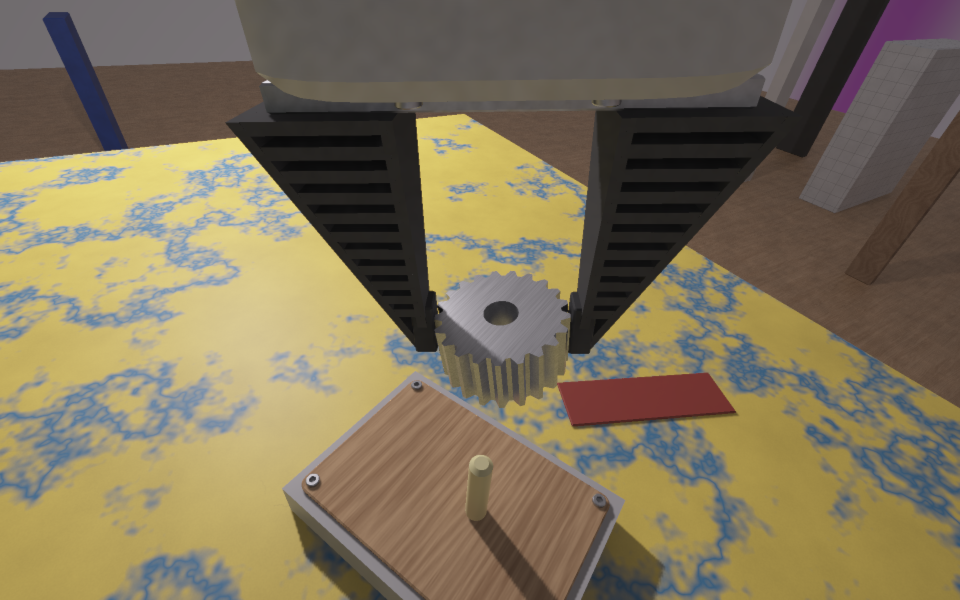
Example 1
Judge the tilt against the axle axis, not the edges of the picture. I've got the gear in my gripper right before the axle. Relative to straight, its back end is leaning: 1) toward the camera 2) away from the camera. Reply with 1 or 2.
1

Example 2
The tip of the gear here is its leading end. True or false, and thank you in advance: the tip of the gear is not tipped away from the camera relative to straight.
False

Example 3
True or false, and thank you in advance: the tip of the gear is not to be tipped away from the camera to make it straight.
True

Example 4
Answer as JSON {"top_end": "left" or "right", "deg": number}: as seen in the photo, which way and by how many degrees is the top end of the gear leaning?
{"top_end": "left", "deg": 8.4}

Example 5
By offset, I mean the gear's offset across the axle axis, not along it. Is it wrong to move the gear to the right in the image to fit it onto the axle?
Yes

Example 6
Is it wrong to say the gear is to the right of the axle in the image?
No

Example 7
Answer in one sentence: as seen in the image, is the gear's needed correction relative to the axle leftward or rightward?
Its needed correction is leftward.
